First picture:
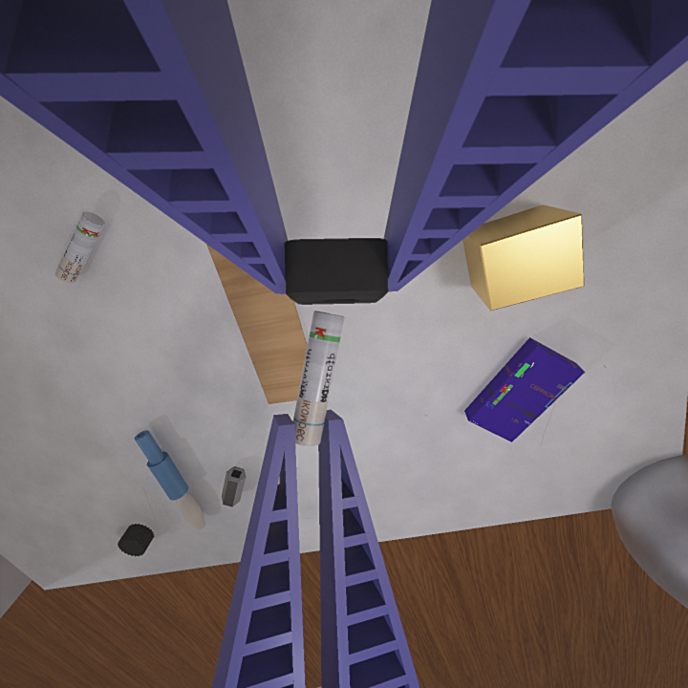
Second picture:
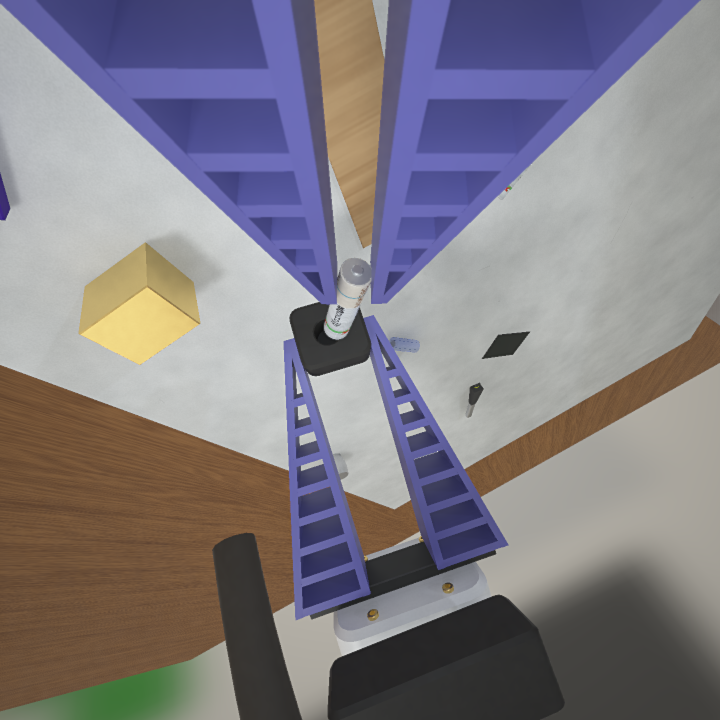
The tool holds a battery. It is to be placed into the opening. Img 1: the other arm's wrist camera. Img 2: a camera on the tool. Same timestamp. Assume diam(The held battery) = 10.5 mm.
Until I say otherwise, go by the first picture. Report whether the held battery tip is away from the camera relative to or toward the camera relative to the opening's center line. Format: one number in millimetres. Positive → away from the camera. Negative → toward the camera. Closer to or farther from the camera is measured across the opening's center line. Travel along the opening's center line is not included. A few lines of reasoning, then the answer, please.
The first picture: tip at (329, 313), opening at (340, 300)
The second picture: tip at (336, 328), opening at (327, 331)
Let g be the gap along the axis, d the offset away from the first picture's camera, and s the offset to the right in the first picture
s ≈ -3.9 mm
In the first picture it looks 4.0 mm out along the axis: 1.0 g + 0.08 d = 4.0
In the second picture it looks 0.5 mm out along the axis: 0.31 g + 0.95 d - 0.04 s = 0.5
Solving: g = 4.1 mm, d = -1.0 mm
So: -1.0
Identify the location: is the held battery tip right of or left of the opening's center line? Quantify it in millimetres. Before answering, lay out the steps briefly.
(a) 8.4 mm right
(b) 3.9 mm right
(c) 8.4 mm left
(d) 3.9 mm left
Tip at (329, 313), opening at (340, 300)
Gap along the axis ≈ 4.1 mm
Pushed straight in, it lands at (329, 300)
Its miss has a component of 11.6 px left
Scale that way ≈ 3.0 px/mm
Offset = 11.6 / 3.0 = 3.9 mm
So: d
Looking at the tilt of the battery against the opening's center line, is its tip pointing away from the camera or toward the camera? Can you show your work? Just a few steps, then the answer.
If it were straight, the battery would be seen about 87° from end-on
It's seen about 89° from end-on
Its rear end leans 89 - 87 = 2° away from the camera, so its tip points toward the camera
So: toward
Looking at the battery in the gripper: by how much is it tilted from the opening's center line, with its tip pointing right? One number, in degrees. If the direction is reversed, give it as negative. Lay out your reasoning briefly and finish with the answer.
Tip at (329, 313)
30 mm back along its center line: (312, 400)
If it were straight, that would be at (331, 403)
The difference has a component of 19.1 px left
At about 2.98 px/mm, that's 19.1 / 2.98 = 6.4 mm
Its rear end leans asin(6.4 / 30) = 12° that way, so its tip points right
So: 12
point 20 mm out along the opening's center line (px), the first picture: (342, 360)
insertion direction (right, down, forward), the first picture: [-0.02, -1.00, -0.04]
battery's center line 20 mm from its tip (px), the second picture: (344, 306)
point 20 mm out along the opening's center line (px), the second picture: (323, 315)
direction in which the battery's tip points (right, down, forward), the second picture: [-0.21, 0.31, 0.93]
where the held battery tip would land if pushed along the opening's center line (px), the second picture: (336, 331)
